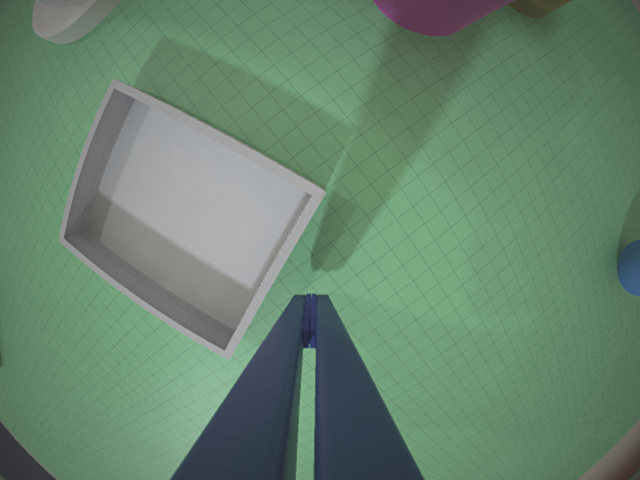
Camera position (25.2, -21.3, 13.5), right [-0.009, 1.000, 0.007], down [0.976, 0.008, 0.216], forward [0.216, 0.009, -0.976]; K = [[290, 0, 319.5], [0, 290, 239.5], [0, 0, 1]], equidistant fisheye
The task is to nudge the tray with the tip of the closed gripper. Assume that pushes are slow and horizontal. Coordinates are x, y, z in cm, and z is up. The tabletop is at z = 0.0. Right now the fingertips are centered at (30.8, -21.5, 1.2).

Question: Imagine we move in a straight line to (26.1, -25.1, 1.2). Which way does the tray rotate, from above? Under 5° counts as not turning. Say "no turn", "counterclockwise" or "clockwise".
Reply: counterclockwise

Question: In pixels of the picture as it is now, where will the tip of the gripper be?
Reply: (229, 198)

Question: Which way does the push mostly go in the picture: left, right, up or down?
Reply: up

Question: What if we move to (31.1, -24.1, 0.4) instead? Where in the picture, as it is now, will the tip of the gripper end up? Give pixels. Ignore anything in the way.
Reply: (259, 298)

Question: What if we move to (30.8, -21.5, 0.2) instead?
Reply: (311, 293)
